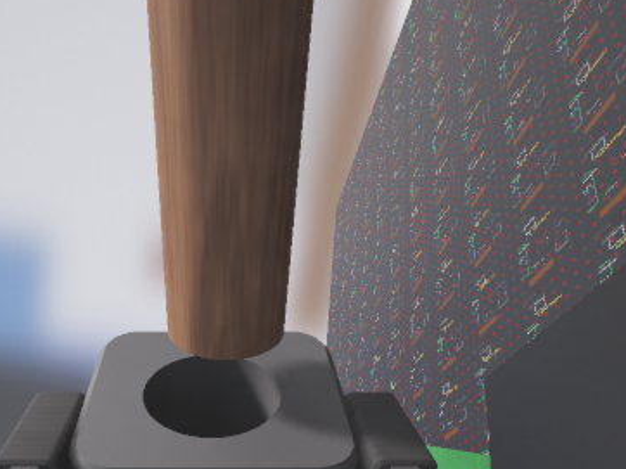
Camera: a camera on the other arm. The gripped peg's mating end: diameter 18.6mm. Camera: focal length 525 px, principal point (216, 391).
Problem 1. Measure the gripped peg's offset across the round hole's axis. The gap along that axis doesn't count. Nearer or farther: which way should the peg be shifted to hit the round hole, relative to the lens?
Nearer
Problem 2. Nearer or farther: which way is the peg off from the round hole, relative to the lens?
Farther
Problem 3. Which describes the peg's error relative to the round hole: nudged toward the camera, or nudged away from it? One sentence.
It's nudged away from the camera.
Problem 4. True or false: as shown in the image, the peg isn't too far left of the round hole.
True
